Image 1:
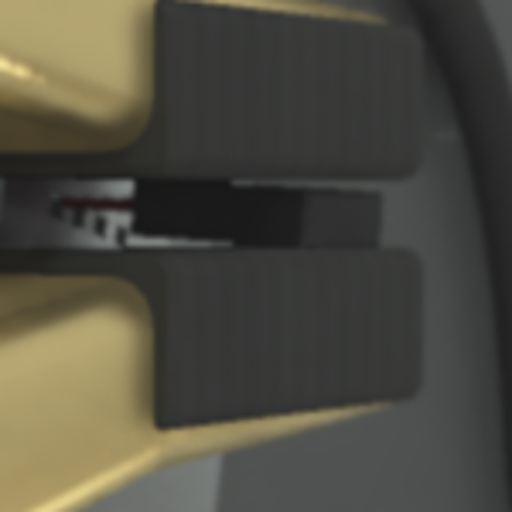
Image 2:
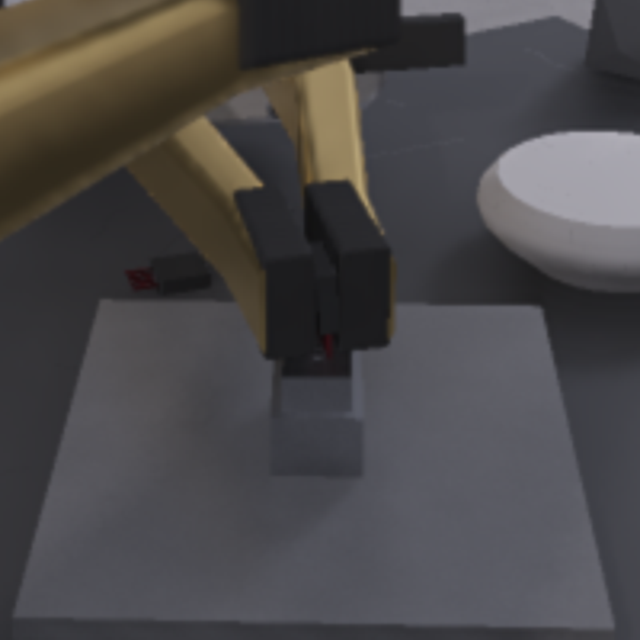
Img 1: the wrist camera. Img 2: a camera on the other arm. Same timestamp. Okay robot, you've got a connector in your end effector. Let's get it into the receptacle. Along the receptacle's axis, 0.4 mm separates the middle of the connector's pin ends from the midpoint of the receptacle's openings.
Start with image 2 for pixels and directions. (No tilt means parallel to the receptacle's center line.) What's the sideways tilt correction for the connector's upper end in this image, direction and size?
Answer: Right, 3°

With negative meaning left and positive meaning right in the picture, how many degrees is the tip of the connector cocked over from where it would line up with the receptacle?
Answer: 3°

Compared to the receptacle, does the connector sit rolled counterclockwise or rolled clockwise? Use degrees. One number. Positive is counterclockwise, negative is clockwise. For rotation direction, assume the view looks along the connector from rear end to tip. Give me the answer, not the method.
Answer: 14

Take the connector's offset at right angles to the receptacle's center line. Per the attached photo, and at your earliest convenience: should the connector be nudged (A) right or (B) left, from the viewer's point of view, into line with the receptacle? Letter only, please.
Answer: B

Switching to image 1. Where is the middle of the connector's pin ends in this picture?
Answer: [95, 202]

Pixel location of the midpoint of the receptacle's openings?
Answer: [89, 221]

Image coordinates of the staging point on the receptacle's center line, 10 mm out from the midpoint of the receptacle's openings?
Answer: [224, 221]

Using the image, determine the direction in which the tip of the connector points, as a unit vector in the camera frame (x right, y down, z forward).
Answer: [-0.89, -0.06, 0.45]

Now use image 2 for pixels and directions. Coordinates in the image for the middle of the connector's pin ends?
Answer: [324, 345]

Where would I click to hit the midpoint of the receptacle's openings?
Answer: [317, 348]

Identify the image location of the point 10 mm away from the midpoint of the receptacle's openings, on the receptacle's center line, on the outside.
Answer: [318, 297]

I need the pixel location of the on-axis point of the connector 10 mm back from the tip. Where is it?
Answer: [321, 296]

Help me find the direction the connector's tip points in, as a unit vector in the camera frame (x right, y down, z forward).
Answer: [0.04, 0.95, 0.32]

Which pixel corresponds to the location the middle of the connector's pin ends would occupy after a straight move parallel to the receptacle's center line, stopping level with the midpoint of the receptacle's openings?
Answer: [324, 347]

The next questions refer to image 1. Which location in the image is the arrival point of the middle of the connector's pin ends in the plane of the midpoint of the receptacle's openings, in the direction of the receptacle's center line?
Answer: [89, 202]
